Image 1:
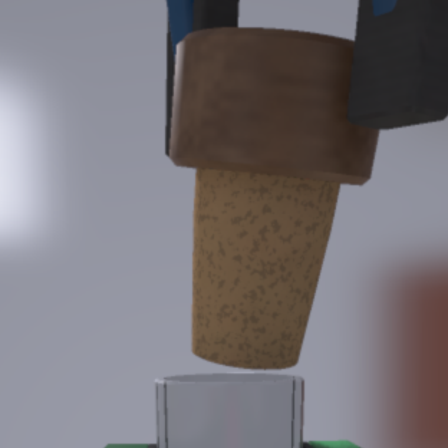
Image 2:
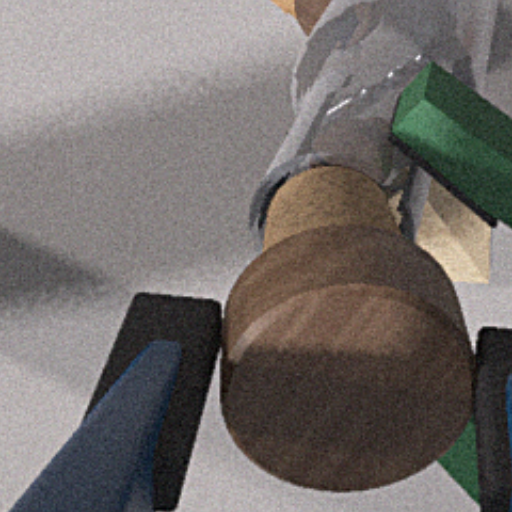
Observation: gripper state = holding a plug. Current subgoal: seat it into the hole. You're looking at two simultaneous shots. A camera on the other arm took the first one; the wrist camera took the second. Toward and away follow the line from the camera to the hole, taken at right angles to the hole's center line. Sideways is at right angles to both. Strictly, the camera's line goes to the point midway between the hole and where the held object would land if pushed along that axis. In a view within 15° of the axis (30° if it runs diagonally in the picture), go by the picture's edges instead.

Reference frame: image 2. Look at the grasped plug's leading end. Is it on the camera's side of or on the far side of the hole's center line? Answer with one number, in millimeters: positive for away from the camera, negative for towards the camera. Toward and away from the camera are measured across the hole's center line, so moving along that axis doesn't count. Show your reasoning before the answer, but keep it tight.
Image 2: tip at (330, 223), hole at (331, 232)
Image 1: tip at (244, 354), hole at (229, 377)
Let g be the gap along the axis, d the offset away from image 2's camera, and s the offset to the right in image 2
s ≈ -0.7 mm
In image 2 it looks -1.2 mm out along the axis: 0.46 g + 0.89 d = -1.2
In image 1 it looks 3.8 mm out along the axis: 1.0 g - 0.03 d - 0.06 s = 3.8
Solving: g = 3.7 mm, d = -3.2 mm
Answer: -3.2

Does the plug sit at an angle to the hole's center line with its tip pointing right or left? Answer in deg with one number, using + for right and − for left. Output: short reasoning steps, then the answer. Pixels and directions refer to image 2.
Tip at (330, 223)
30 mm back along its center line: (344, 336)
If it were straight, that would be at (288, 324)
The difference has a component of 55.9 px right
At about 8.05 px/mm, that's 55.9 / 8.05 = 6.9 mm
Its back end leans asin(6.9 / 30) = 13° that way, so its tip points left
Answer: -13
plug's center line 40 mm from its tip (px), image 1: (280, 77)
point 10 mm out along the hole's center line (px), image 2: (319, 262)
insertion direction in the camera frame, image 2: [0.06, -0.48, 0.87]
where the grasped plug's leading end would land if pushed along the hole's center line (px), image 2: (334, 212)
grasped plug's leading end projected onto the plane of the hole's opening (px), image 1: (244, 376)
